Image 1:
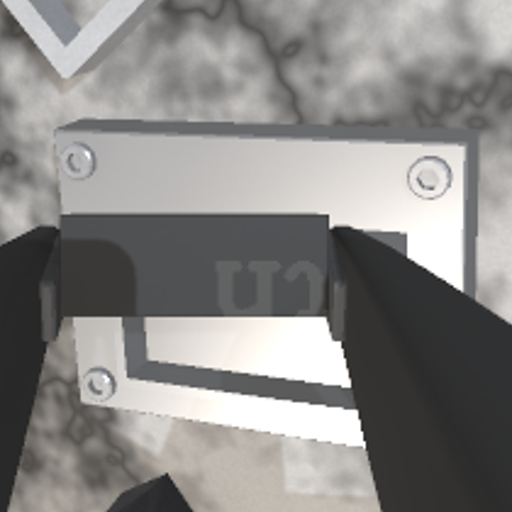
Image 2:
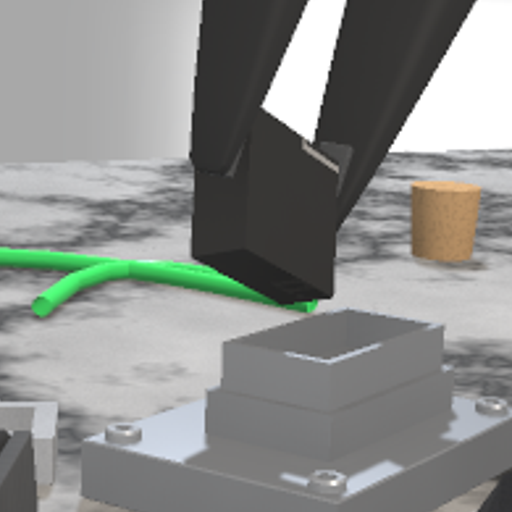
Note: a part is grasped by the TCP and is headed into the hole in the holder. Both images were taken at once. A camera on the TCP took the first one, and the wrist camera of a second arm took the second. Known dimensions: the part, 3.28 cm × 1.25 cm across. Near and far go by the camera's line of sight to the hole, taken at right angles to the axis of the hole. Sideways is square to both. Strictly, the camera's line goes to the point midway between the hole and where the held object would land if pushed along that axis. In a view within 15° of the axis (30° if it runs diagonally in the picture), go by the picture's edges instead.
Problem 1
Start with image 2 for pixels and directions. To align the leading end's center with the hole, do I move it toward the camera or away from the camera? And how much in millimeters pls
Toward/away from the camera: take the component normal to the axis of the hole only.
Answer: toward, 7 mm
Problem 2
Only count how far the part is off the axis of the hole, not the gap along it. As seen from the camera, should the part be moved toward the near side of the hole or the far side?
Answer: near
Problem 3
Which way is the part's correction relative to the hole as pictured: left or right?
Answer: Right
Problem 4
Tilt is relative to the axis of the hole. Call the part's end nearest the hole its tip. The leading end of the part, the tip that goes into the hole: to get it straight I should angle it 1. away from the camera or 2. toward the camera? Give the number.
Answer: 1
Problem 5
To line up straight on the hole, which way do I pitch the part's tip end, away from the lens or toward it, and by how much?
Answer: Away from the lens, 29°
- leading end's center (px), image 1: (194, 254)
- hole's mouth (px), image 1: (232, 336)
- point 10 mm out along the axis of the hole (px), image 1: (207, 360)
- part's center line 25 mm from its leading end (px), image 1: (194, 263)
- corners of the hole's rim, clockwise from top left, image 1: (117, 266), (354, 288), (356, 410), (126, 378)
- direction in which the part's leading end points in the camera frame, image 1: [0.00, -0.03, 1.00]
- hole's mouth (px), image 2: (338, 332)
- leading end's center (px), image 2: (264, 278)
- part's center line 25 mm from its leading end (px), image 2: (269, 159)
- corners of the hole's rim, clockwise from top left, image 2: (235, 342), (347, 308), (433, 324), (327, 360)
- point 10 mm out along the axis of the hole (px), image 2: (340, 282)
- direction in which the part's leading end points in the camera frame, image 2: [-0.03, 0.98, -0.21]
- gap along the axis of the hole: 9 mm
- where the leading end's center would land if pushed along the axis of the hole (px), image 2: (262, 321)
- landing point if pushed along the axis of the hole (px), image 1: (216, 238)
